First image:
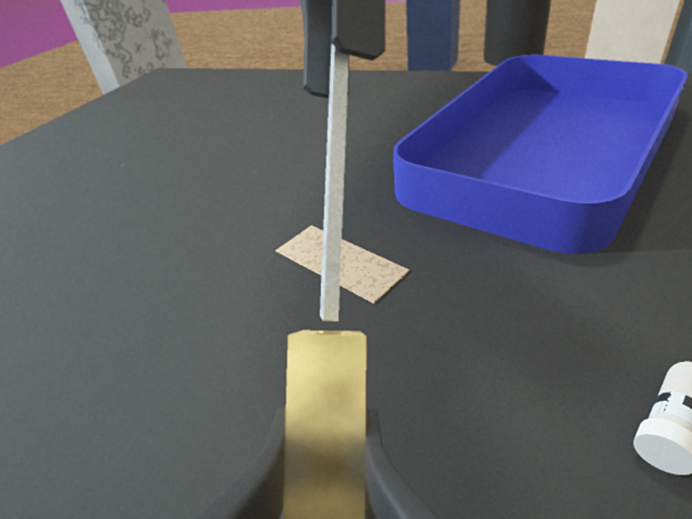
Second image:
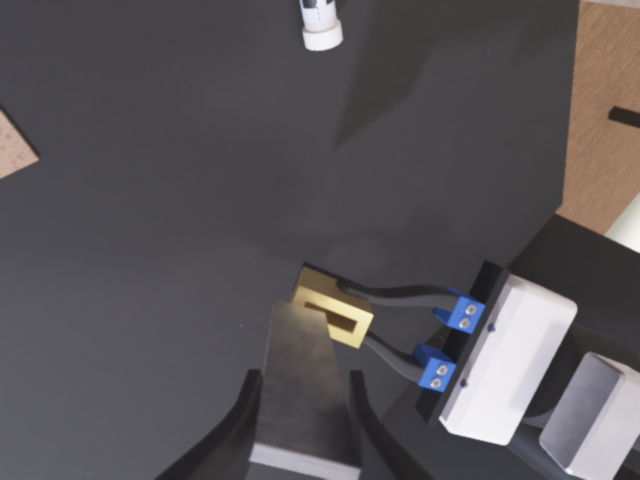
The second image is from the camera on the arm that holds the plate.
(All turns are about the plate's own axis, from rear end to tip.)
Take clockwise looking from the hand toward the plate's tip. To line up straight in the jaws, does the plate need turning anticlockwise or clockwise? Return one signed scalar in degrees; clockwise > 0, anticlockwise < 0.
-17
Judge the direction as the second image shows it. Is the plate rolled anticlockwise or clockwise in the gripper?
clockwise
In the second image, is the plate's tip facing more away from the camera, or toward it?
away
